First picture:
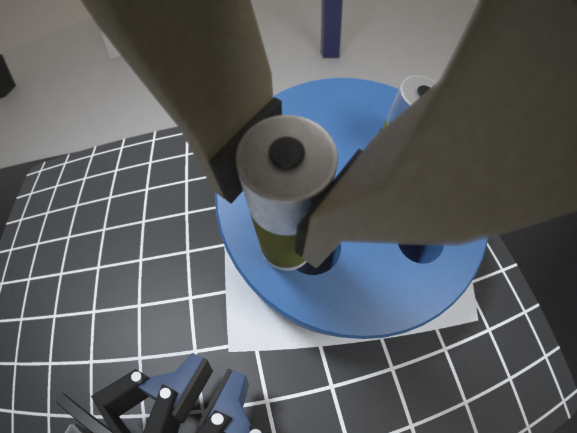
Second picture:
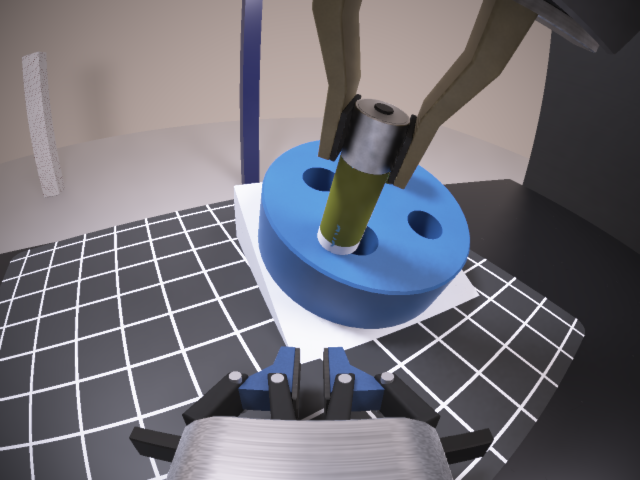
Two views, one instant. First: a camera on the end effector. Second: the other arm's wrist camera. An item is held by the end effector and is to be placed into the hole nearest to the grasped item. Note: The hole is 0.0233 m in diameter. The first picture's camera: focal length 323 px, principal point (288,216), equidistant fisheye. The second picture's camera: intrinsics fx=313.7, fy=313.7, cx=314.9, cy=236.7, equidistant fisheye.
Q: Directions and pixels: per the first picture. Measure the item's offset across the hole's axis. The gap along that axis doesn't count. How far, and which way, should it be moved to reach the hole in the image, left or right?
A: 10.5 mm right
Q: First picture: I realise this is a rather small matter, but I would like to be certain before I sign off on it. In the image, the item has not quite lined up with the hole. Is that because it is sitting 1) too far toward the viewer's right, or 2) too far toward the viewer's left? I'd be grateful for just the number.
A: 2
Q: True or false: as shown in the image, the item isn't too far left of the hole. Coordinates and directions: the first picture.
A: False
